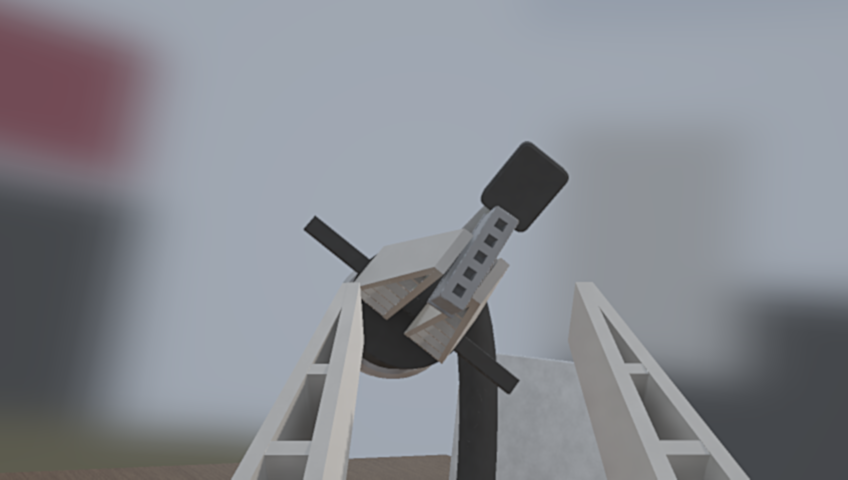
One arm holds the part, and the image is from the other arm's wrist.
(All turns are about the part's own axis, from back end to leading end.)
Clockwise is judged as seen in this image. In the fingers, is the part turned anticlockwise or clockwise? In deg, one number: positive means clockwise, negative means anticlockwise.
-5
